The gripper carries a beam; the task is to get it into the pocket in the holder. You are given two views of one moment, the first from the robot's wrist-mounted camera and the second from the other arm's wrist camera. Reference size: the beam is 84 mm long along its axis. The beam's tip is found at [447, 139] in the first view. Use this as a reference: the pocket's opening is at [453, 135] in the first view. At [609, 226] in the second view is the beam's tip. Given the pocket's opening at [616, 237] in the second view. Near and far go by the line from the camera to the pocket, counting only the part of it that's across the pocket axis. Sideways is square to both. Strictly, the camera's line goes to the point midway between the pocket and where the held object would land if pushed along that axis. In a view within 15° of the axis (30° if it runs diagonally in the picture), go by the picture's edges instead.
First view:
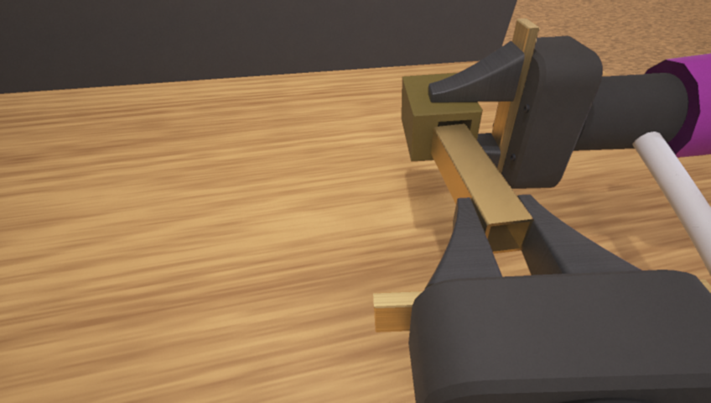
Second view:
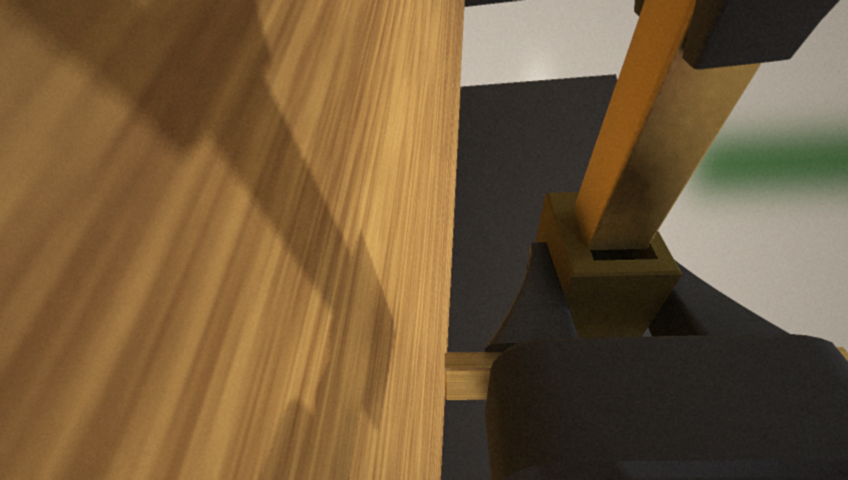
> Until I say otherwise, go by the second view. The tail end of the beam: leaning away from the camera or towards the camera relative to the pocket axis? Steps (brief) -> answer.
If it were straight, the beam would be seen about 49° from end-on
It's seen about 45° from end-on
Its tail end leans 49 - 45 = 4° towards the camera, so its leading end points away from the camera
=> Towards
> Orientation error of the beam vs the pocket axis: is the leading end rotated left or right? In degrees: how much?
3° left
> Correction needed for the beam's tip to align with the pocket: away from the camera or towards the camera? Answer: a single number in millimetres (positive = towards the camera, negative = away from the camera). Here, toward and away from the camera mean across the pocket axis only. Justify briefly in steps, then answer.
The second view: leading end at [609, 226], pocket at [616, 237]
The first view: leading end at [447, 139], pocket at [453, 135]
Let g be the gap along the axis, d the offset away from the second view's camera, and s the offset to the right in the second view
s ≈ -3.3 mm
In the second view it looks 2.8 mm out along the axis: 0.74 g + 0.67 d + 0.01 s = 2.8
In the first view it looks 1.2 mm out along the axis: 0.55 g - 0.7 d - 0.46 s = 1.2
Solving: g = 2.0 mm, d = 2.0 mm
=> 2.0
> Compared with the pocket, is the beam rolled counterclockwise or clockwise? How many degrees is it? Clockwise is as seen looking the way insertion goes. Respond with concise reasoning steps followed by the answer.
Across its leading end, its midline runs from [579, 227] to [639, 225]
Matched to the pocket, that would run from [579, 227] to [639, 225]
So it's rolled about 0°
=> 0°
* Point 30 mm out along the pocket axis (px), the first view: [465, 162]
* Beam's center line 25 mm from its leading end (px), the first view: [461, 162]
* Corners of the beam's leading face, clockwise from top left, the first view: [433, 127], [466, 123], [461, 151], [430, 155]
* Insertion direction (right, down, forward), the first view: [0.00, -0.65, 0.76]
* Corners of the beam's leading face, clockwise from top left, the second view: [572, 205], [630, 203], [649, 248], [586, 250]
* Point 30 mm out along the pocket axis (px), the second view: [646, 164]
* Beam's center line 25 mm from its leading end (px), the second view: [635, 170]
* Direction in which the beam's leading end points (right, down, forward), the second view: [0.05, 0.62, 0.78]
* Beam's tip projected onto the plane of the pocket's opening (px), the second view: [607, 230]
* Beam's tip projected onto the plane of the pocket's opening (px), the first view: [447, 138]
